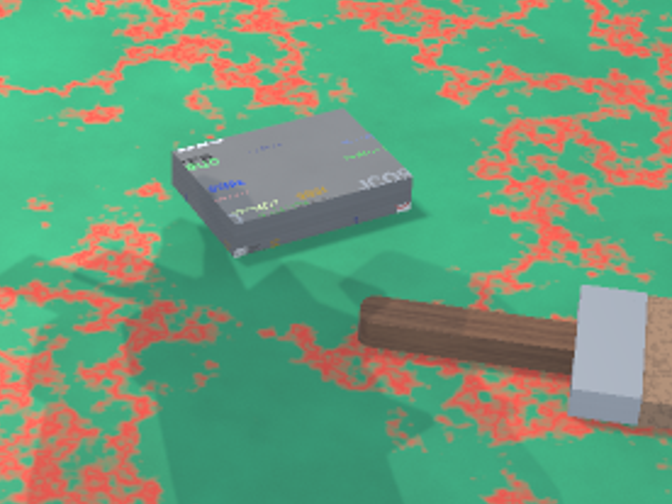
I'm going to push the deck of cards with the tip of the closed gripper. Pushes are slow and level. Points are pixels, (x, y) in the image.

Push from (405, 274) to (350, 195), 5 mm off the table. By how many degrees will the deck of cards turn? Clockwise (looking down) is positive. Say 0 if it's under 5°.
-20
